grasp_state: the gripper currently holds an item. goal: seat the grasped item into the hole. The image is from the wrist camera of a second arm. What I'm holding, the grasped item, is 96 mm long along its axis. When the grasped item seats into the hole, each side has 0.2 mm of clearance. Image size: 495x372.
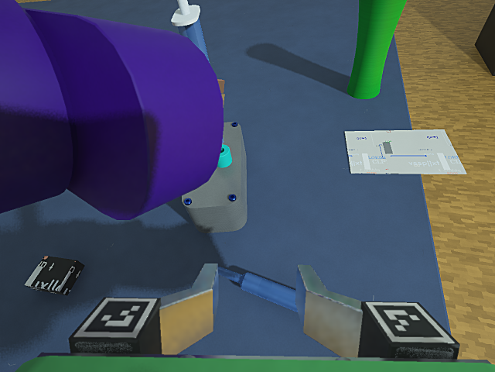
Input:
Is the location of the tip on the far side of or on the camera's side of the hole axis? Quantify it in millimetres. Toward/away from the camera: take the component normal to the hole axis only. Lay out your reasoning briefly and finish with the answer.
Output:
Tip at (220, 142), hole at (220, 150)
Gap along the axis ≈ 8.5 mm
Pushed straight in, it lands at (223, 150)
Its miss has a component of 1.3 px towards the camera
Scale that way ≈ 0.9 px/mm
Offset = 1.3 / 0.9 = 1.4 mm
Final answer: camera's side, 1.4 mm
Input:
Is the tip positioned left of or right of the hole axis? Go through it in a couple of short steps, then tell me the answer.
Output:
Tip at (220, 142), hole at (220, 150)
Gap along the axis ≈ 8.5 mm
Pushed straight in, it lands at (223, 150)
Its miss has a component of 2.4 px right
Scale that way ≈ 1.36 px/mm
Offset = 2.4 / 1.36 = 1.8 mm
Final answer: right
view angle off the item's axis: 51°
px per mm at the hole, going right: 1.4
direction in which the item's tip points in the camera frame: [0.13, 0.64, 0.76]
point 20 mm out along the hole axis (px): (214, 128)
